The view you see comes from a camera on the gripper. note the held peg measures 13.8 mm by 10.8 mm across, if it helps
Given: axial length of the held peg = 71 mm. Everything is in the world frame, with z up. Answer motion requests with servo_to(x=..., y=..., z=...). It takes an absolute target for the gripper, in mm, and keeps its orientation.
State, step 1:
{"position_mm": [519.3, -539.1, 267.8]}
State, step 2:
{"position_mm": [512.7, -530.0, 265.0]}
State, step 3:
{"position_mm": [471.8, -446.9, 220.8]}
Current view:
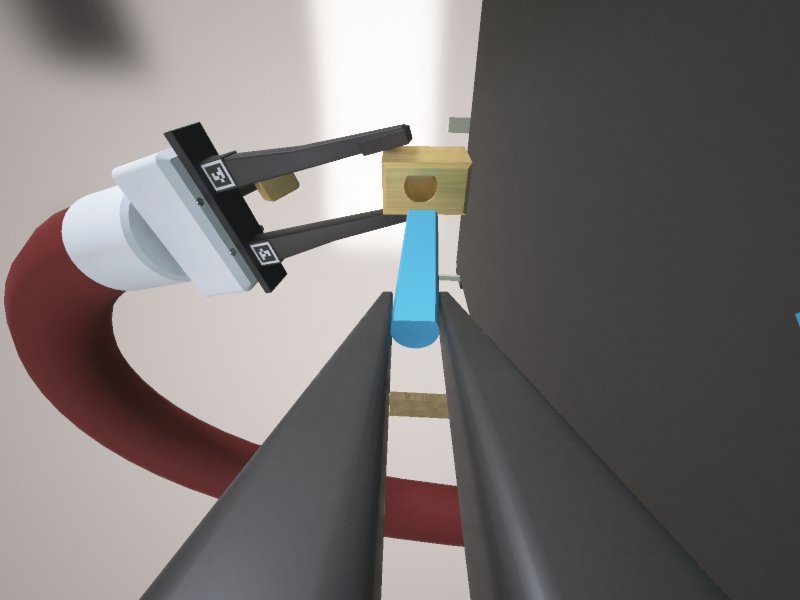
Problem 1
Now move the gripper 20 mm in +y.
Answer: servo_to(x=471.8, y=-426.9, z=220.8)
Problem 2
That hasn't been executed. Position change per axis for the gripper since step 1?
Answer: [-47.5, 92.2, -47.0]
